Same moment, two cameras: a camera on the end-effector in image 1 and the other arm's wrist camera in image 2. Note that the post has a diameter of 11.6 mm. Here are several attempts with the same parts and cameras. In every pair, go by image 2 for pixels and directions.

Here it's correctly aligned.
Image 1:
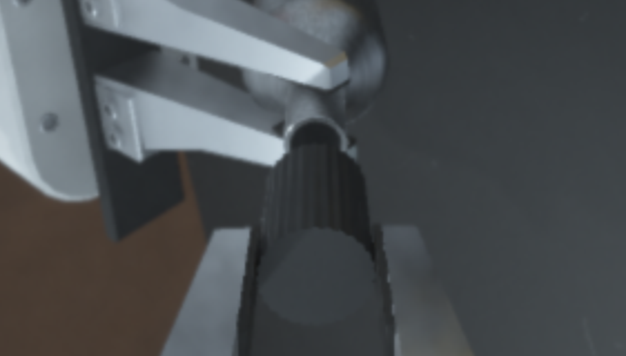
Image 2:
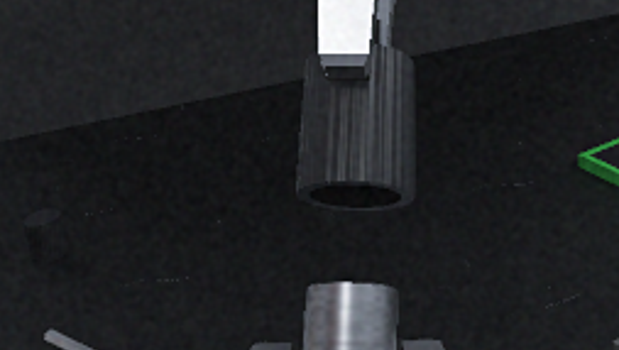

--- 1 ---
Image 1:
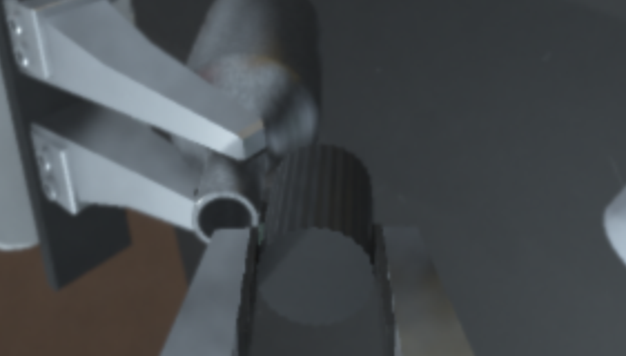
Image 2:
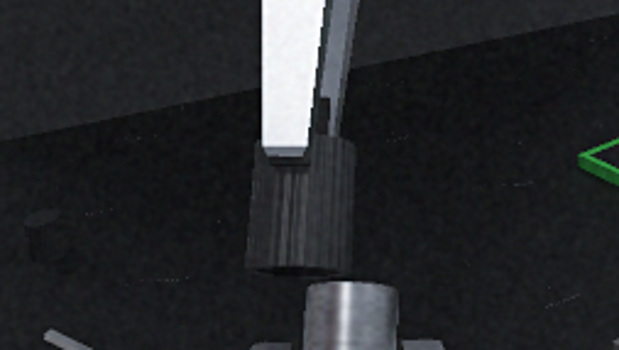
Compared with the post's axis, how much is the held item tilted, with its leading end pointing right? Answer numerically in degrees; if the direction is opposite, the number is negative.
0

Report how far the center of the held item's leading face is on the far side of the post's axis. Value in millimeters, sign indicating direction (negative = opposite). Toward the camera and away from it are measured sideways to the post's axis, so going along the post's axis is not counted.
18
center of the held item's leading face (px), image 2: (298, 272)

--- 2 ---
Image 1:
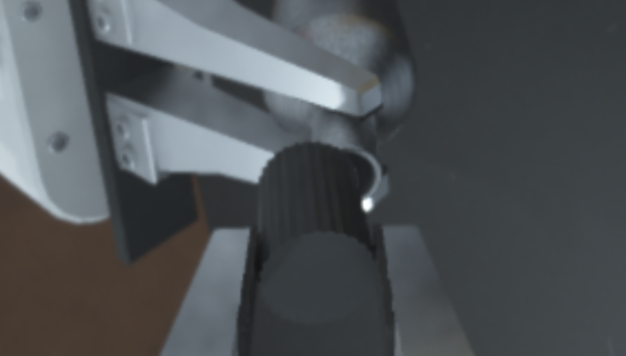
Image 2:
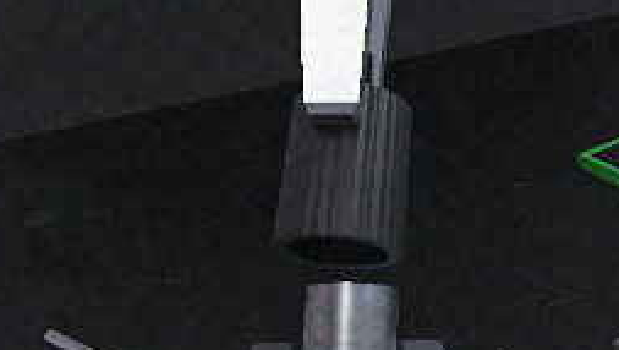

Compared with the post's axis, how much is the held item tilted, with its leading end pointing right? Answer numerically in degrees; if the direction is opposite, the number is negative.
-3

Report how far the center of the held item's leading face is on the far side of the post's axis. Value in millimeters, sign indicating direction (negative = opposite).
-6
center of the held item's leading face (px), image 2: (337, 252)

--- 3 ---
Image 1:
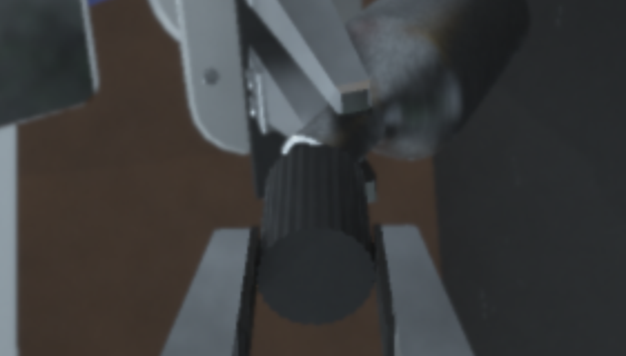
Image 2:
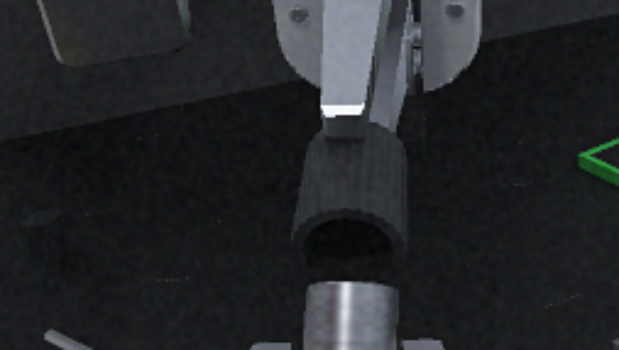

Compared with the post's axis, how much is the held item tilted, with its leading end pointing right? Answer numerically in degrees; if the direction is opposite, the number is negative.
-2

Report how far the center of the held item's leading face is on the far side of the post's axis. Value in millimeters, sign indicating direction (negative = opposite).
5
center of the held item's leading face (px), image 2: (348, 252)

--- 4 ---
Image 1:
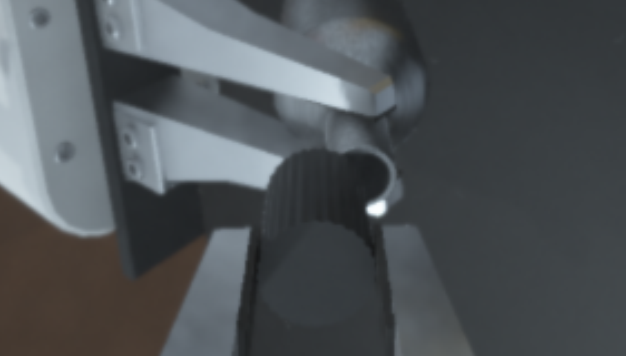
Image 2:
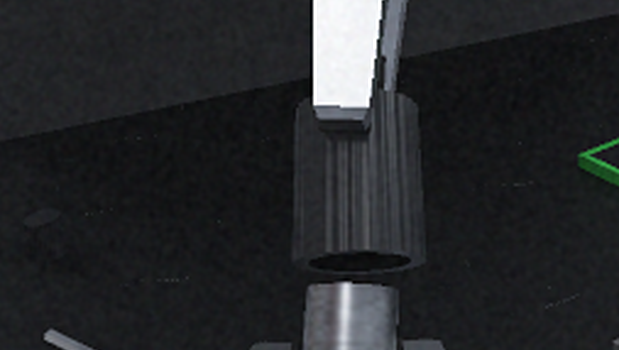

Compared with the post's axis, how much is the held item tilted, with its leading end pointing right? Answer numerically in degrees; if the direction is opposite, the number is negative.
3

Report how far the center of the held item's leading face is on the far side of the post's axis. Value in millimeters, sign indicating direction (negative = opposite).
-8
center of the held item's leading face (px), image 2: (359, 262)

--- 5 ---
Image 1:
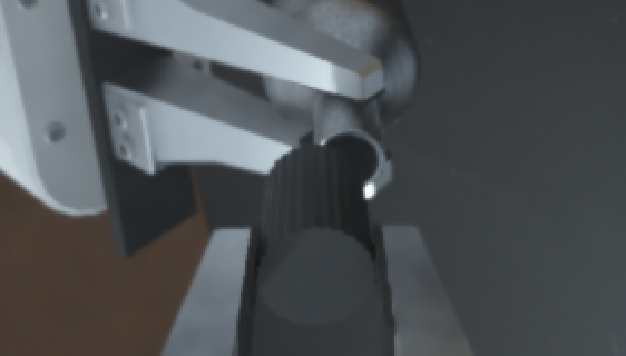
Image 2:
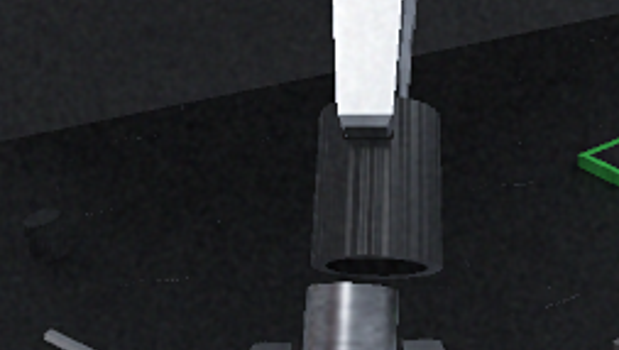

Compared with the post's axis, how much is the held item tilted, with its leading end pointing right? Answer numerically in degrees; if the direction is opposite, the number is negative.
0

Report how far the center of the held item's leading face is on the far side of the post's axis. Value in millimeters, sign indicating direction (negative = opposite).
-6
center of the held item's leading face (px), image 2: (376, 267)
